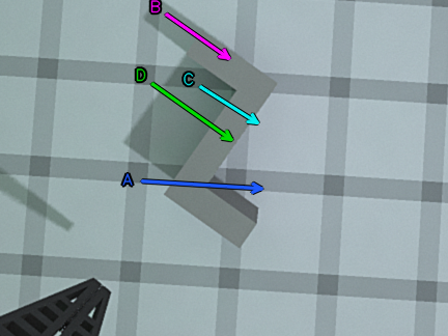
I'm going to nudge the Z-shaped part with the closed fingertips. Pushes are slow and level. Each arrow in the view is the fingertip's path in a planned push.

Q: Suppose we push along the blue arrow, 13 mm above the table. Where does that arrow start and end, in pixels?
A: From (142, 181) to (261, 188)

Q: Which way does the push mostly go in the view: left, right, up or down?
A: right

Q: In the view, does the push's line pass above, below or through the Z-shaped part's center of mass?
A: Below it

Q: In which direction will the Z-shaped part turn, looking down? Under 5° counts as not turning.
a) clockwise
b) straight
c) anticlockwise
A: c
